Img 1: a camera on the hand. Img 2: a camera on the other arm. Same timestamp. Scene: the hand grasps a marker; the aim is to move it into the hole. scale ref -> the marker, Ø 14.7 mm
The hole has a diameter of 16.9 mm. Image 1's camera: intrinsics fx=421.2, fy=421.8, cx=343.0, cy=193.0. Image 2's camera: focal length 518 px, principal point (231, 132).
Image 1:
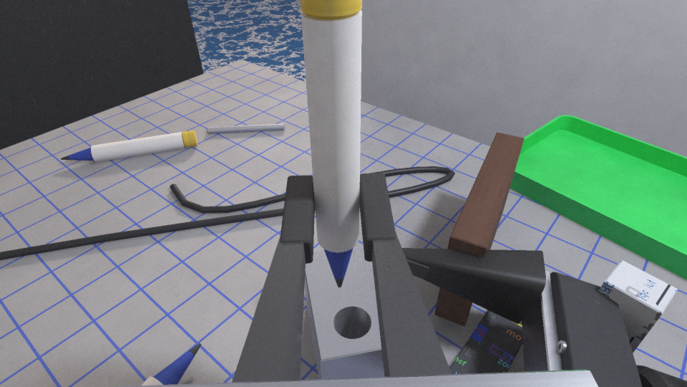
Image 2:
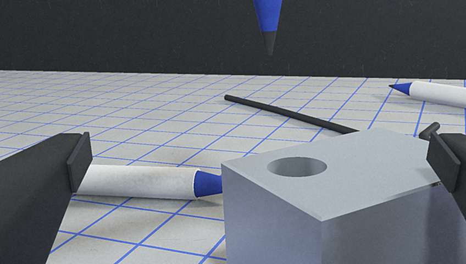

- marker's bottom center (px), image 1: (339, 286)
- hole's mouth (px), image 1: (352, 322)
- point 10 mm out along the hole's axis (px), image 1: (352, 308)
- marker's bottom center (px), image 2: (269, 55)
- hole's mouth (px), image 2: (296, 166)
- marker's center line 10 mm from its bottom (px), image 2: (268, 17)
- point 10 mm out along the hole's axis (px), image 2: (296, 132)
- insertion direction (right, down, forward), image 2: [0.05, 0.96, 0.27]
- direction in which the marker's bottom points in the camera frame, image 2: [0.05, 0.96, 0.27]
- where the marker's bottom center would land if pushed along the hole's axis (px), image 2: (272, 163)
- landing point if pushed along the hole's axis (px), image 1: (340, 332)

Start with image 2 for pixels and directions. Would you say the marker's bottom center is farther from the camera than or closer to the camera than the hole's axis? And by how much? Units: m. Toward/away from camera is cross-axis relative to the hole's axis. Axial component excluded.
farther, 0.0027 m

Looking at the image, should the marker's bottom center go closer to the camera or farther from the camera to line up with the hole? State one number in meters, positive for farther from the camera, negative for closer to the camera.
-0.0027
